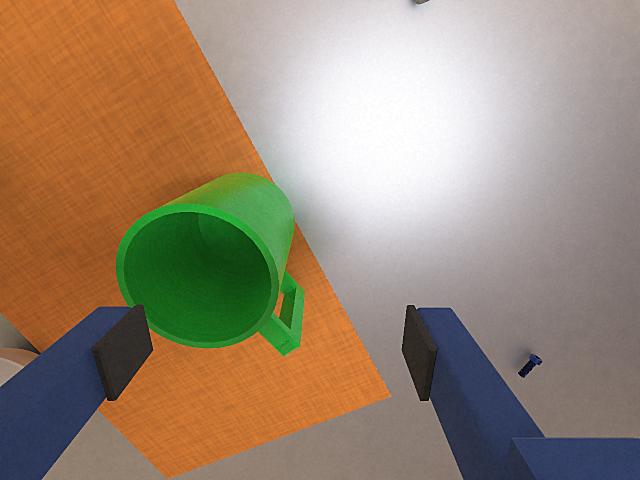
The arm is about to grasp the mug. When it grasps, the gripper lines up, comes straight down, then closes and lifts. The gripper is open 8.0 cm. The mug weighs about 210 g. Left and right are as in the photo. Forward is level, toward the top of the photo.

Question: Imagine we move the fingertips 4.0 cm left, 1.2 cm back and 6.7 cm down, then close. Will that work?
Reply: Yes.

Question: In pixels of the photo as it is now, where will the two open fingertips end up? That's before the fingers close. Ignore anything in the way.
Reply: (143, 268) and (294, 269)
